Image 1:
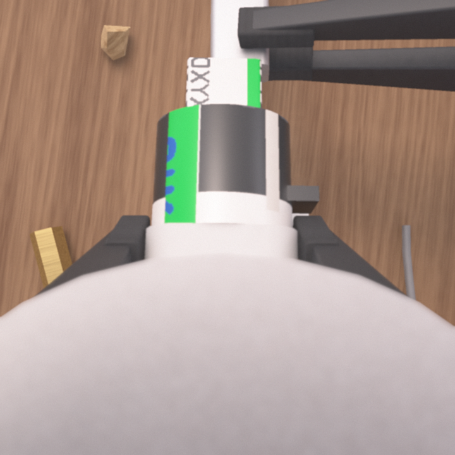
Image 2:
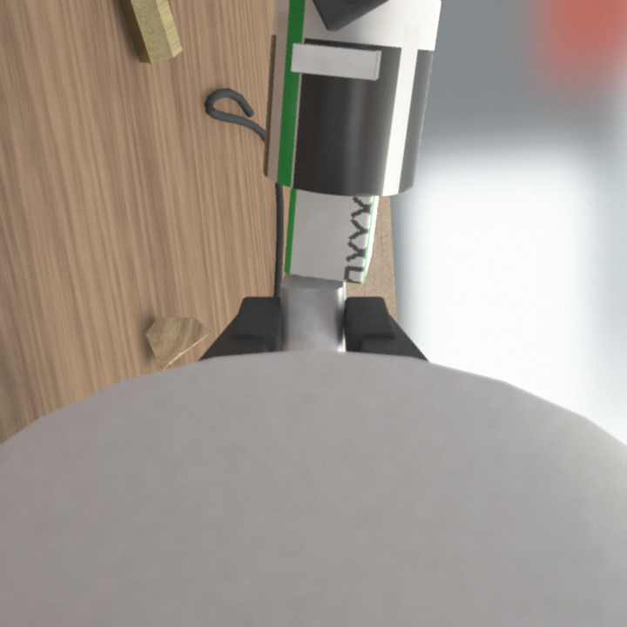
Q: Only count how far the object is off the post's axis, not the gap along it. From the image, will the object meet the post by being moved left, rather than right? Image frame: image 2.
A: Yes
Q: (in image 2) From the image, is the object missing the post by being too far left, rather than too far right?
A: No
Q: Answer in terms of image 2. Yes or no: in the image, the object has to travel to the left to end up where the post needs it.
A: Yes
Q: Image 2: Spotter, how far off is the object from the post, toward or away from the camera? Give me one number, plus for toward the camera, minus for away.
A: -5.2 mm
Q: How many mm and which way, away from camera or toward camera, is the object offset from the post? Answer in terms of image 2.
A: 5.2 mm away from the camera.
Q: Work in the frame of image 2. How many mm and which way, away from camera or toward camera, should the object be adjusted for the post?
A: 5.2 mm toward the camera.
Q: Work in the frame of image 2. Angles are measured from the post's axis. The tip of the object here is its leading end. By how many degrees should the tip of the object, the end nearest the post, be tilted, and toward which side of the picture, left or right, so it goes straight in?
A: 5° to the right
